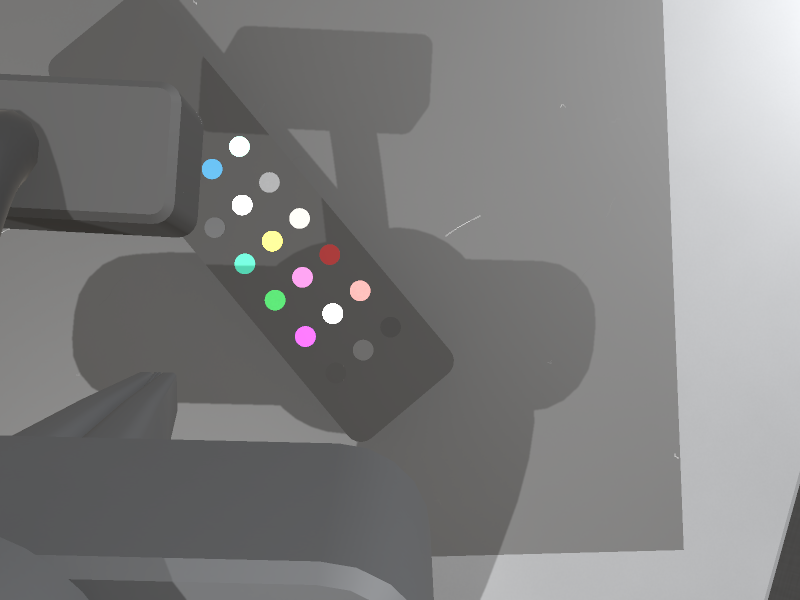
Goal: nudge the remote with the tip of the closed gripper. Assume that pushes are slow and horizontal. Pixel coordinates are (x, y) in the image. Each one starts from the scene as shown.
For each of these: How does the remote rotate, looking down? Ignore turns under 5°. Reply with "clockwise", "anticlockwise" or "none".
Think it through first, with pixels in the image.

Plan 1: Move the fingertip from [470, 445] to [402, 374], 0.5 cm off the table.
Center of mass: [253, 217]
The line of the push goes through the center of mass.
That leaves almost no lever to turn it.
Answer: none

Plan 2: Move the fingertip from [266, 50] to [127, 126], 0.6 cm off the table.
Center of mass: [253, 217]
Looking along the push, its line passes 5.0 cm right of the center of mass.
Pushing on the right turns it counterclockwise.
Answer: anticlockwise

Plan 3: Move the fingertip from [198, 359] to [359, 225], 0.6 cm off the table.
Center of mass: [253, 217]
Looking along the push, its line passes 2.6 cm right of the center of mass.
Pushing on the right turns it counterclockwise.
Answer: anticlockwise

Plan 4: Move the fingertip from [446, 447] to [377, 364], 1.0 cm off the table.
Center of mass: [253, 217]
The line of the push goes through the center of mass.
That leaves almost no lever to turn it.
Answer: none
